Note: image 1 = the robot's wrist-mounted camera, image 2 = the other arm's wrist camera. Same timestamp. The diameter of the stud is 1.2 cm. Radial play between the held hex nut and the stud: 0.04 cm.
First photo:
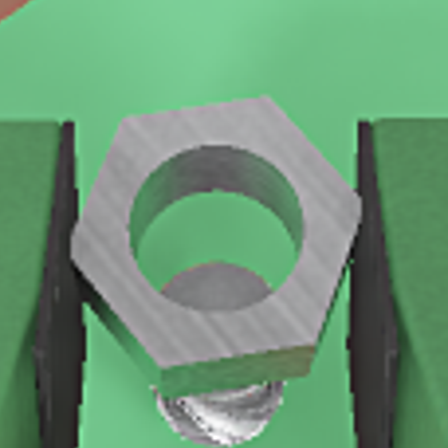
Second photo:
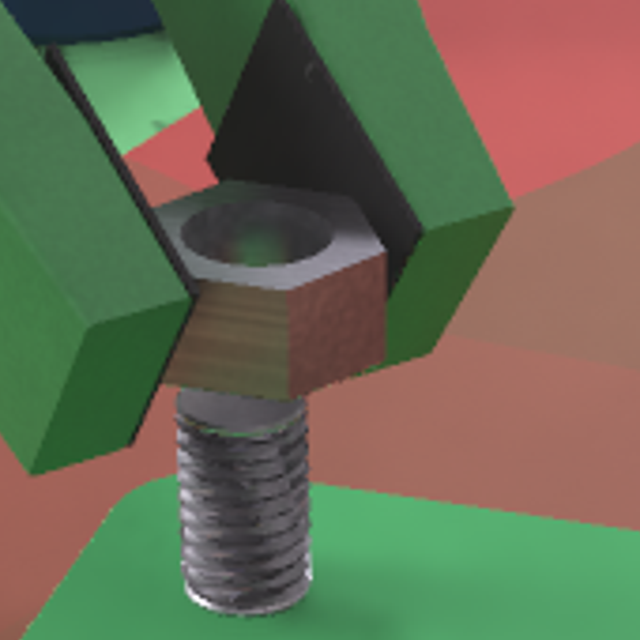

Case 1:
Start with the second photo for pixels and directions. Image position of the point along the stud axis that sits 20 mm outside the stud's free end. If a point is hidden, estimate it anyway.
[234, 180]
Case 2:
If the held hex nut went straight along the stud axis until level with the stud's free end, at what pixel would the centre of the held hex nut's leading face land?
[261, 411]
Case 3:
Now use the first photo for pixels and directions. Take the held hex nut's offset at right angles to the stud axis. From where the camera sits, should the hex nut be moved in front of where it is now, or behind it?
in front
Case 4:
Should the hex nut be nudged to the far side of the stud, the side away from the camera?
No
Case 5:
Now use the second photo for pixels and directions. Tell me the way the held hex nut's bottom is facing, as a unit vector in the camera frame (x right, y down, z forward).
[-0.05, 0.78, 0.63]
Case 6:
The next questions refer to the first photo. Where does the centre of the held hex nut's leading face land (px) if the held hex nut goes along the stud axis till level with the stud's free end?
[216, 291]
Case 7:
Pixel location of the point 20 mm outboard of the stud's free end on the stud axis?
[218, 253]
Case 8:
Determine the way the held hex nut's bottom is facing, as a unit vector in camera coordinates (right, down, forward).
[-0.01, 0.41, 0.91]
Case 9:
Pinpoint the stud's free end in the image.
[217, 328]
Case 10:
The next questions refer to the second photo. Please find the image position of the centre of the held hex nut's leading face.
[260, 345]
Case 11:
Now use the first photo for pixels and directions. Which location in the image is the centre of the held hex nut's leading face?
[216, 268]
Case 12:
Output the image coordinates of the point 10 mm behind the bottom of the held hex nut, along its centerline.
[216, 228]
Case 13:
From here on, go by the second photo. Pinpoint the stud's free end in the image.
[241, 397]
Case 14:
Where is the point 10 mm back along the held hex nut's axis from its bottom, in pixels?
[257, 235]
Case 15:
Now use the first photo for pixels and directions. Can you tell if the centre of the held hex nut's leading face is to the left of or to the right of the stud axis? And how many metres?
0.0001 m left
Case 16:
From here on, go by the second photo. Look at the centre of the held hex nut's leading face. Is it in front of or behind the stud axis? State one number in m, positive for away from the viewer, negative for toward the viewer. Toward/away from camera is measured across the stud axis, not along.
-0.0026
